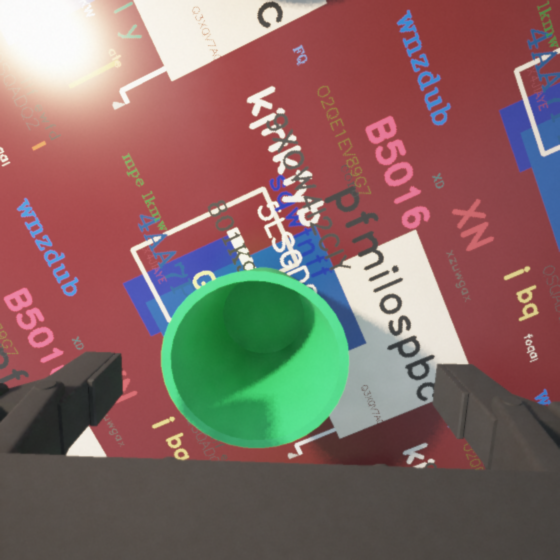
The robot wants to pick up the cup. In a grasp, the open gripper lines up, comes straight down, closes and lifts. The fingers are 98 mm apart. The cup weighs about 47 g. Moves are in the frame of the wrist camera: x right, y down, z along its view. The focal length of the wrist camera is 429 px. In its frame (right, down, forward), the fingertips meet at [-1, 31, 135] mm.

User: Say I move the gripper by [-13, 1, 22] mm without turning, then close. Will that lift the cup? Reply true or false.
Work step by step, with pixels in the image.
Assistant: Open fingertips: [108, 363] and [375, 372]
Their height above the table: 77 mm
Way in: clear.
Between the pads: nothing. They close 6 mm short of it.
Answer: false
